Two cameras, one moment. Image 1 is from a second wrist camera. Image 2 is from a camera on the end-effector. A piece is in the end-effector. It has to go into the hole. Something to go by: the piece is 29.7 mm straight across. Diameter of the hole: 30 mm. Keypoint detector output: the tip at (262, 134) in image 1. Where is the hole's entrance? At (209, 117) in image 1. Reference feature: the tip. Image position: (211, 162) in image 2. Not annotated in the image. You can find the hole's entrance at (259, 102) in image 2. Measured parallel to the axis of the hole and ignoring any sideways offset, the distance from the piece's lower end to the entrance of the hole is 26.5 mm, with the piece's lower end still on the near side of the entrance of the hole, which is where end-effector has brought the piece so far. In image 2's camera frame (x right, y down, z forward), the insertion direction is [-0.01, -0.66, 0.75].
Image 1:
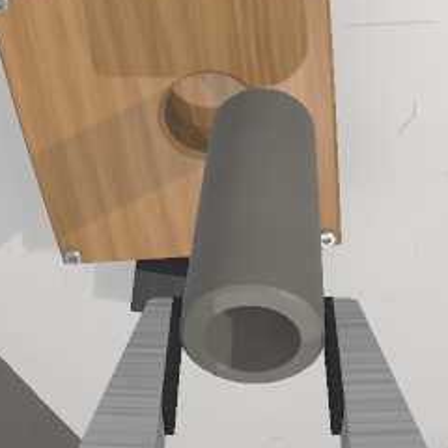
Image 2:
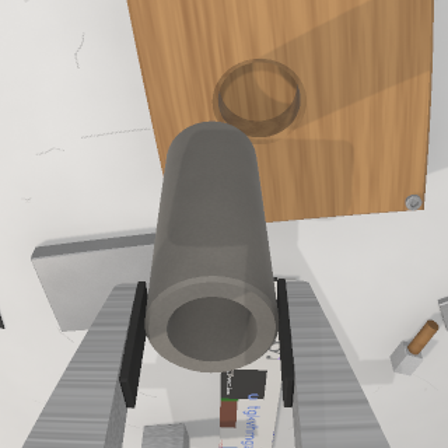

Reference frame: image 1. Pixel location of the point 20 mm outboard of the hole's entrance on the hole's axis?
(206, 151)
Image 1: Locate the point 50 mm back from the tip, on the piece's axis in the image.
(256, 250)
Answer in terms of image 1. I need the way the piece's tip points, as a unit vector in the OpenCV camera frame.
[0.04, -0.57, 0.82]
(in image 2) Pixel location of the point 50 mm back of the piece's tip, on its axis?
(211, 253)
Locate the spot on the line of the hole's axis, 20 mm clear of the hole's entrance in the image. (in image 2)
(261, 125)
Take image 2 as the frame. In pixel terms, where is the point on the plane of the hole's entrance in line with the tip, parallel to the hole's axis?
(214, 129)
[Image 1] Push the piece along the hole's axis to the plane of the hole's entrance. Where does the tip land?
(261, 89)
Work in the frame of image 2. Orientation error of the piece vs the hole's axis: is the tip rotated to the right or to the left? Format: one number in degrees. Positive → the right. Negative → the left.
-2
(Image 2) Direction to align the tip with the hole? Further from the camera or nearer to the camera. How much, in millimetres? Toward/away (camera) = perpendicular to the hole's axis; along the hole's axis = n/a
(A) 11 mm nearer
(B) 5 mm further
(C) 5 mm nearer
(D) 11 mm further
A
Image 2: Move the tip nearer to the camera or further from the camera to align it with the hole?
Nearer
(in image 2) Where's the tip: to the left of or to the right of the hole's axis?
Left
